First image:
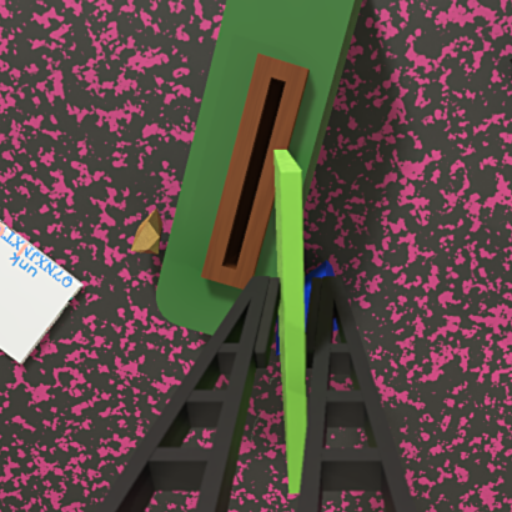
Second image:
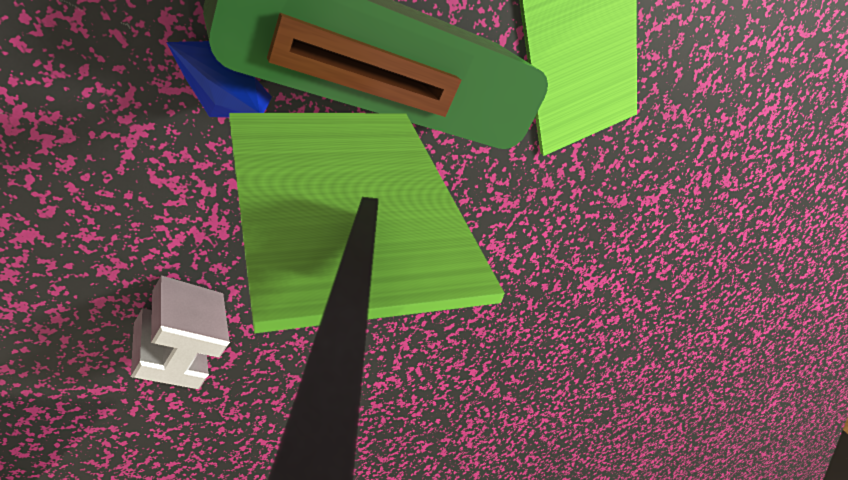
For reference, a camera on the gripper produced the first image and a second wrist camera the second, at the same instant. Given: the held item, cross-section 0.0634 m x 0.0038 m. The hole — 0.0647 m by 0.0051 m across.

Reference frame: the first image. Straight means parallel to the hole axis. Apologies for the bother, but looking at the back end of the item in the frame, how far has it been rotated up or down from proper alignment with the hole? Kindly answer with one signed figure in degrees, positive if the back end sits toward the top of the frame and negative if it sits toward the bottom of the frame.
-2°
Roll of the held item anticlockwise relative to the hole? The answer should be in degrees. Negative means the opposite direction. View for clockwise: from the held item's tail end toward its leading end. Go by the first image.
17
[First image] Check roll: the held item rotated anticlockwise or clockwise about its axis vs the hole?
Anticlockwise
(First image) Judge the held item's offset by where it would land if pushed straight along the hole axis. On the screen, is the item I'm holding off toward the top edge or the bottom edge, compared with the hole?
bottom
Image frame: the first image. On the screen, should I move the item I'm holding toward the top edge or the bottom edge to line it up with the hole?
top
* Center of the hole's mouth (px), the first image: x=253, y=176
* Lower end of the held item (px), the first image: x=282, y=252
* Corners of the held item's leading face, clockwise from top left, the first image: x=273, y=149, x=286, y=149, x=291, y=347, x=279, y=347
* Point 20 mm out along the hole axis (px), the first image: x=242, y=178
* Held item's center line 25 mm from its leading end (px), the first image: x=285, y=268
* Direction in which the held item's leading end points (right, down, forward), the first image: [-0.14, -0.24, 0.96]
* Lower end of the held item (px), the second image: x=321, y=117
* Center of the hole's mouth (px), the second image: x=372, y=71
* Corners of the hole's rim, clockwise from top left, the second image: x=293, y=38, x=444, y=89, x=439, y=100, x=289, y=51
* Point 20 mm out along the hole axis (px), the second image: x=387, y=89
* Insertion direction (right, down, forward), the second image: [-0.35, -0.55, 0.76]
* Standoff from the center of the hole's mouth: 17.3 mm
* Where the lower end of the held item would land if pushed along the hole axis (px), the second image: x=312, y=100
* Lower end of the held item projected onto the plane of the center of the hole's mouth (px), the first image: x=288, y=244
